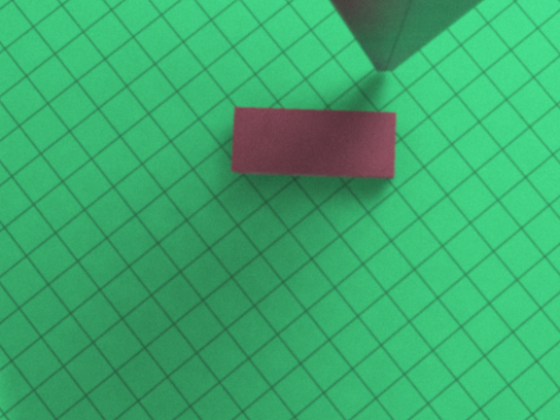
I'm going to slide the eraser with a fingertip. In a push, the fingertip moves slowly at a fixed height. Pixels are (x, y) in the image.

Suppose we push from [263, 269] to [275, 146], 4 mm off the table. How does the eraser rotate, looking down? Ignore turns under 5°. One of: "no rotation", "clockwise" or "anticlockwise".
clockwise
